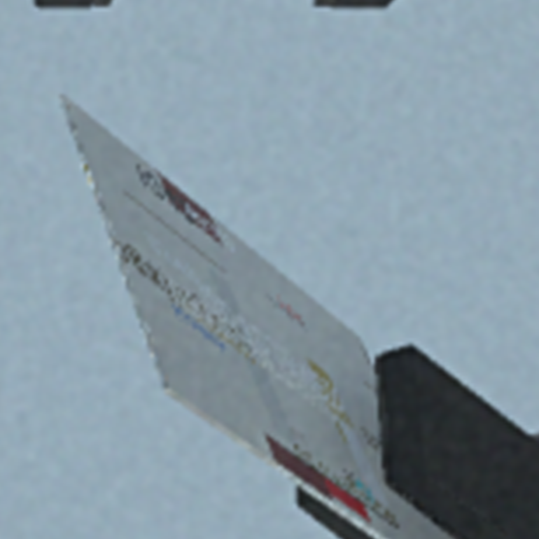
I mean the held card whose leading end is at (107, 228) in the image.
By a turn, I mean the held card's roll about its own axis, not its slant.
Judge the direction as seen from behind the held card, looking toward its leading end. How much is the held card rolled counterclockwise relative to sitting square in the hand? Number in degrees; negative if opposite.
-19
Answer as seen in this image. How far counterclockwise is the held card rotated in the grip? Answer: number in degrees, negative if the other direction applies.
19
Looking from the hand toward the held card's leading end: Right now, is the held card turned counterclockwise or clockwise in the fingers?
Clockwise
